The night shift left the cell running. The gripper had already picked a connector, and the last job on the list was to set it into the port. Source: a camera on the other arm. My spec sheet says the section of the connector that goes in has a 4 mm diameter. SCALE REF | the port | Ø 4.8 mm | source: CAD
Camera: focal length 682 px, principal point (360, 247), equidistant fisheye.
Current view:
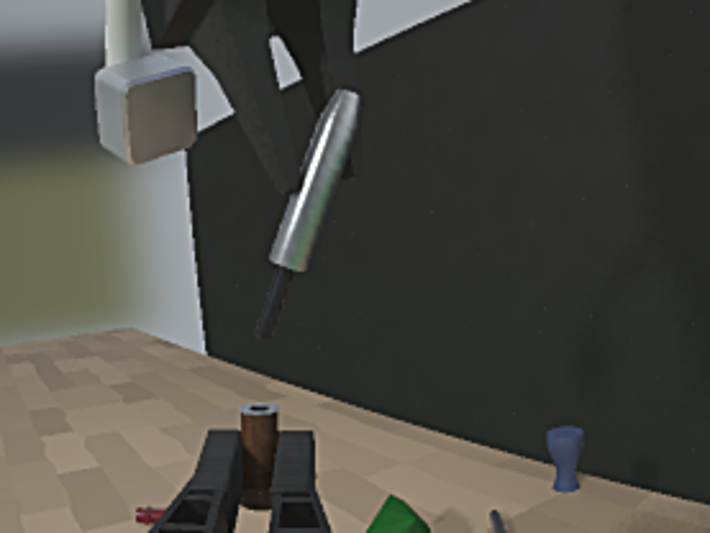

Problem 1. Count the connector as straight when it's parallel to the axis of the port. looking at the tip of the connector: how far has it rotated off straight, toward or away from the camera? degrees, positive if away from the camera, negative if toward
+5.6°
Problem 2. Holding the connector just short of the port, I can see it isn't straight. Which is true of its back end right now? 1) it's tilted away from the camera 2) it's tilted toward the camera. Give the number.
2
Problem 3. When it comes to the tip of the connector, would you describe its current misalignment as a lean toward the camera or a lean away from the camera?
Away
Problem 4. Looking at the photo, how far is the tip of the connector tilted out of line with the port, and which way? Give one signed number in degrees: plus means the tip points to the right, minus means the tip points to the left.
-19.9°
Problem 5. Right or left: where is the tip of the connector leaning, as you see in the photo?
left
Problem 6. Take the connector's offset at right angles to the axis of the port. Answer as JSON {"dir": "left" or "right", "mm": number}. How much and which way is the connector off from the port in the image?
{"dir": "right", "mm": 1.2}
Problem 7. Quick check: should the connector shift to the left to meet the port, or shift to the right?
It should shift to the left.
